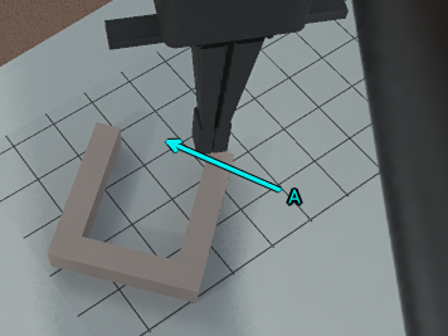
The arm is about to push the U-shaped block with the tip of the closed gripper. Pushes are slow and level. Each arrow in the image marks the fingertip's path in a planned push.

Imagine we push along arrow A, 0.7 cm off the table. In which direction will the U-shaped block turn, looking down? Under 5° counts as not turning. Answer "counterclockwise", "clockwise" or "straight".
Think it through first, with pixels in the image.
The push goes from (279, 189) to (168, 141).
In the image, it goes mostly left.
The center of mass is at (140, 221).
The push's line passes above the center of mass.
Pushing left, above the center of mass, turns it counterclockwise.
Answer: counterclockwise
